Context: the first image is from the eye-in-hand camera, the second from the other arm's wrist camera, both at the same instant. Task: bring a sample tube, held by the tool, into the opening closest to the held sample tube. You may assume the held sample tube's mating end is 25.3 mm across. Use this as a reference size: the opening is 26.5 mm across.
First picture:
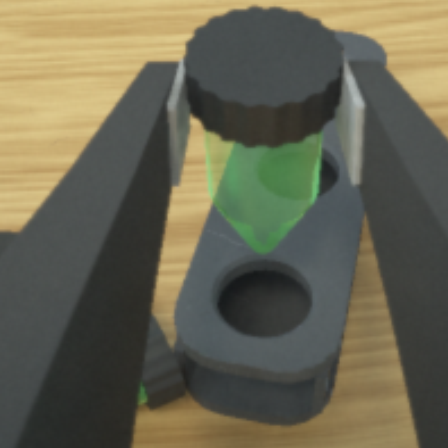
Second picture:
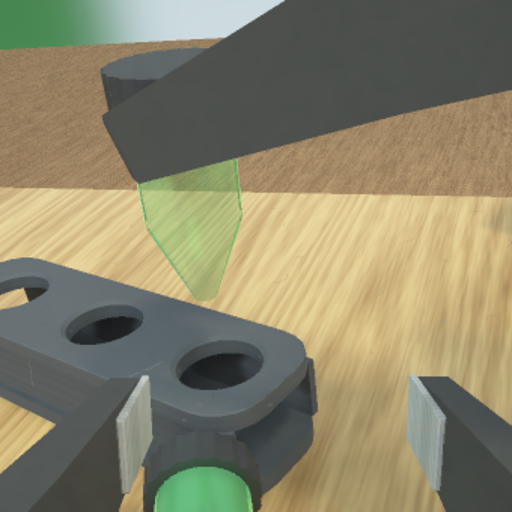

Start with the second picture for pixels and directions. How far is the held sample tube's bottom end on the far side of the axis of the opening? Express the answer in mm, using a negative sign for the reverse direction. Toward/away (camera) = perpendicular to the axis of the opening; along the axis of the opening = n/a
-0.5

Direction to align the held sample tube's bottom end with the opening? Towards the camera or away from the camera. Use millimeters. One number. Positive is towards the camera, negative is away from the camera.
-0.5

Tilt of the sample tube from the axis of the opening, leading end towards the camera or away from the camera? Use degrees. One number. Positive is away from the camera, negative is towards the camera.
1

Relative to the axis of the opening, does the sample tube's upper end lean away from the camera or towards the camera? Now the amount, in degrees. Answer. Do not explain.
towards, 1°

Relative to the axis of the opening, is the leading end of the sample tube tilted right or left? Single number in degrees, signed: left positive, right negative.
2

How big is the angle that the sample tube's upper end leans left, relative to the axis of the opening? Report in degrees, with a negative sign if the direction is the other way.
-2

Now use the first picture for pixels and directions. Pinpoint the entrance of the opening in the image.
(264, 294)

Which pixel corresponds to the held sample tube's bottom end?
(262, 243)

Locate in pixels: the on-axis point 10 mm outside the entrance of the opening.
(264, 272)

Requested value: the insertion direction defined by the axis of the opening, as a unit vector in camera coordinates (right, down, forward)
[-0.01, 0.81, 0.58]

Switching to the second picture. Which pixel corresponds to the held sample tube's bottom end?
(205, 295)

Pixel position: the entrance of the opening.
(218, 360)

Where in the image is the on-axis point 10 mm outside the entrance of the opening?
(213, 332)

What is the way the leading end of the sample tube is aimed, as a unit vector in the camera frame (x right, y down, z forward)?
[0.07, 0.81, 0.58]

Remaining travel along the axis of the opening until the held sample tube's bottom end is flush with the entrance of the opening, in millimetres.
22.6 mm

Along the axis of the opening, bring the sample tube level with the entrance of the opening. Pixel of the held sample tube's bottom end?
(218, 361)

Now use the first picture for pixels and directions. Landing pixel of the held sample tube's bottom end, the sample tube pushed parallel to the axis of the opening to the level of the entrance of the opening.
(262, 294)

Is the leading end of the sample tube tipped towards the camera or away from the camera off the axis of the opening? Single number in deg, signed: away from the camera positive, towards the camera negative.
2
